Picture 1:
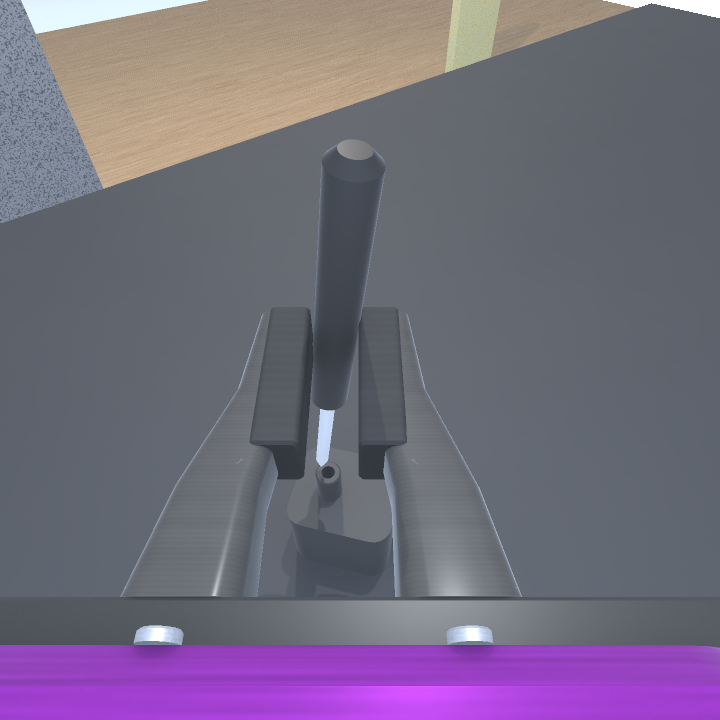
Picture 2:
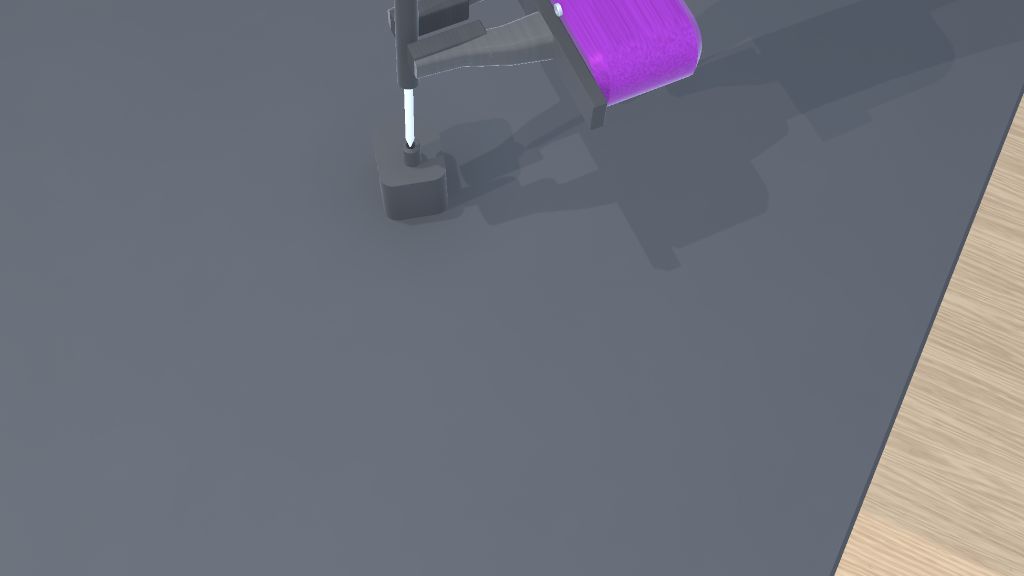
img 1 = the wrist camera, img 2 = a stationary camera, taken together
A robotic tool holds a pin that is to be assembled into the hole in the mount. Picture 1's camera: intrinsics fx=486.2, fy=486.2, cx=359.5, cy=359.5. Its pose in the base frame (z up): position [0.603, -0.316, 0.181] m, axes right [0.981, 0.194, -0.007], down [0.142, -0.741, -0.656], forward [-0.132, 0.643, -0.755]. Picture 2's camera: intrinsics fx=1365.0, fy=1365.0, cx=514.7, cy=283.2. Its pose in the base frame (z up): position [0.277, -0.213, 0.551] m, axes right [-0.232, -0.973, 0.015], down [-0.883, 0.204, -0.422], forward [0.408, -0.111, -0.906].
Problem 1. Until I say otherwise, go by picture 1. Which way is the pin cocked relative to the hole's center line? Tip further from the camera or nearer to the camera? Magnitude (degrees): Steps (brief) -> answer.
Tip at (321, 465)
50 mm back along its center line: (331, 375)
If it were straight, that would be at (307, 359)
The difference has a component of 17.3 px nearer to the camera
At about 3.33 px/mm, that's 17.3 / 3.33 = 5.2 mm
Its upper end leans asin(5.2 / 50) = 6° that way, so its tip points further from the camera
=> Further, 6 degrees

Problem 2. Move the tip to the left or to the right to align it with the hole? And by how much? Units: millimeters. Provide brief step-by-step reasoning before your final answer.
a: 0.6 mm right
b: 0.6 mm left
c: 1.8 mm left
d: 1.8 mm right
Tip at (321, 465), hole at (328, 472)
Gap along the axis ≈ 2.4 mm
Pushed straight in, it lands at (321, 469)
Its miss has a component of 5.9 px to the left
Scale that way ≈ 3.23 px/mm
Offset = 5.9 / 3.23 = 1.8 mm
=> d

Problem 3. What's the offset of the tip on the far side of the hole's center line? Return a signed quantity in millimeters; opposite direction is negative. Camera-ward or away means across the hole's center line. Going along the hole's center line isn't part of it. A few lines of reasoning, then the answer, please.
Picture 1: tip at (321, 465), hole at (328, 472)
Picture 2: tip at (410, 146), hole at (410, 144)
Let g be the gap along the axis, d the offset away from picture 1's camera, and s the offset to the right in picture 1
s ≈ -1.8 mm
In picture 1 it looks 2.2 mm out along the axis: 0.47 g + 0.88 d + 0.01 s = 2.2
In picture 2 it looks -0.7 mm out along the axis: 0.51 g - 0.38 d + 0.77 s = -0.7
Solving: g = 2.3 mm, d = 1.3 mm
=> 1.3

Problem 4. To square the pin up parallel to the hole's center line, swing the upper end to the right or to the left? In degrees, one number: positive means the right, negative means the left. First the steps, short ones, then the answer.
Tip at (321, 465)
50 mm back along its center line: (331, 375)
If it were straight, that would be at (307, 359)
The difference has a component of 21.8 px to the right
At about 4.39 px/mm, that's 21.8 / 4.39 = 5.0 mm
Its upper end leans asin(5.0 / 50) = 6° that way, so its tip points to the left
=> -6
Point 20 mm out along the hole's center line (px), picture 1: (324, 437)
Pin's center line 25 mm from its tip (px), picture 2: (409, 108)
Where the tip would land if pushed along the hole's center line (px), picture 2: (410, 149)
